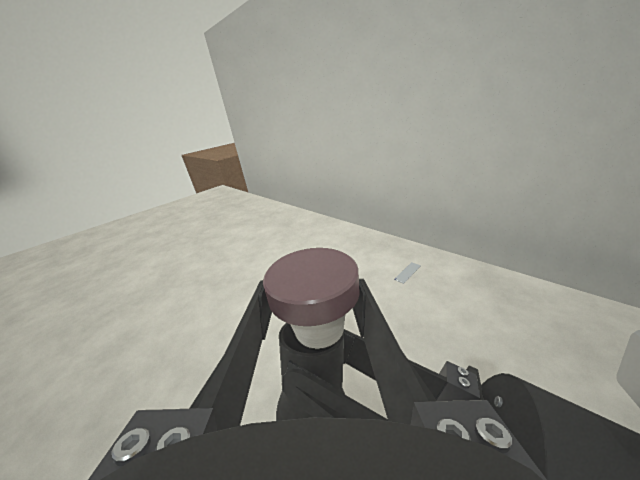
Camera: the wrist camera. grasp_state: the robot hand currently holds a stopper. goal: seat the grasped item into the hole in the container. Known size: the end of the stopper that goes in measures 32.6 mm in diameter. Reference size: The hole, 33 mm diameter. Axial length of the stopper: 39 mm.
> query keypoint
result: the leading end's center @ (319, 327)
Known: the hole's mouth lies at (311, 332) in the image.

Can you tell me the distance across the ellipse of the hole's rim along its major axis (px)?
58
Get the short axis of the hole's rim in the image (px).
37
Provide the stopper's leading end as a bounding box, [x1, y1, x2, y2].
[295, 310, 343, 348]
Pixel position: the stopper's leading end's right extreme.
(343, 325)
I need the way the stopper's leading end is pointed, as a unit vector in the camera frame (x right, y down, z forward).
[0.12, 0.87, 0.47]
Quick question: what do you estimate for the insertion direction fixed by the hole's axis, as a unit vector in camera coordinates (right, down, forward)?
[0.01, 0.95, 0.31]
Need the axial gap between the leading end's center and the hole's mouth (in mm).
6
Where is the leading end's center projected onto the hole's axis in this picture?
(311, 324)
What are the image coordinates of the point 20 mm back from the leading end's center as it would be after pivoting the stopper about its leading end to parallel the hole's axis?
(319, 295)
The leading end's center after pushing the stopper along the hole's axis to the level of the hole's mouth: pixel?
(319, 336)
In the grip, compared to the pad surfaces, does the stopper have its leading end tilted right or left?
Right
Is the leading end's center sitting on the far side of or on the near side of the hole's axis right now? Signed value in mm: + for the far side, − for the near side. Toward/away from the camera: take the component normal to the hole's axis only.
-4
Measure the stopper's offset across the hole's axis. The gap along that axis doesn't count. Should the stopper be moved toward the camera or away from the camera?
away from the camera
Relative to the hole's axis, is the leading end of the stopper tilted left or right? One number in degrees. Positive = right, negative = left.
6.6
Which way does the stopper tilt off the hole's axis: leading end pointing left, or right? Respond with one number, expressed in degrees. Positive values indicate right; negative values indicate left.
6.6
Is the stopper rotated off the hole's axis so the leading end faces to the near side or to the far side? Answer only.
Far side
